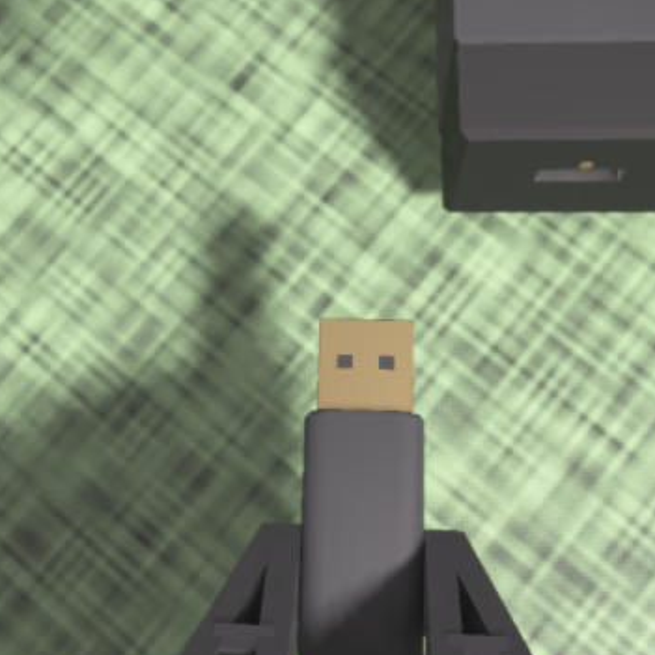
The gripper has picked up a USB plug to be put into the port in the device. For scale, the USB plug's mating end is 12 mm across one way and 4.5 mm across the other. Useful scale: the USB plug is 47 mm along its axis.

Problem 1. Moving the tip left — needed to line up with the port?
No

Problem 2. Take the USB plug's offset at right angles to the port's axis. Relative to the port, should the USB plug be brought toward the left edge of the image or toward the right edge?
It should be brought toward the right edge.

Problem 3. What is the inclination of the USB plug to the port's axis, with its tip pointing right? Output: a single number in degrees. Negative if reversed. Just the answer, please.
1

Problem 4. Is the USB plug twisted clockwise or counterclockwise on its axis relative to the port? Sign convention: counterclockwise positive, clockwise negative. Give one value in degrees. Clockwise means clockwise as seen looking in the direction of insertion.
0

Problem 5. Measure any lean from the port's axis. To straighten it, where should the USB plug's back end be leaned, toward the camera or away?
It should be leaned away from the camera.

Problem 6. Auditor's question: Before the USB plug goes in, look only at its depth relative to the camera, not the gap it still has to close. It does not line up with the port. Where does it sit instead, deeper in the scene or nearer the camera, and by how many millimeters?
Nearer the camera, 27.6 mm

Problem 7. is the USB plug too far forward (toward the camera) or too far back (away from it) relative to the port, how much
too far forward, 27.6 mm
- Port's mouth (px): [579, 175]
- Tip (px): [366, 322]
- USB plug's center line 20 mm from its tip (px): [363, 478]
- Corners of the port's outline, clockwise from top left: [539, 170], [625, 169], [618, 180], [534, 180]
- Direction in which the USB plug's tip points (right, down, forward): [0.04, -0.96, 0.28]
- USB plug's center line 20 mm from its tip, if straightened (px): [366, 479]
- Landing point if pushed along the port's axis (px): [366, 120]
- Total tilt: 2 degrees
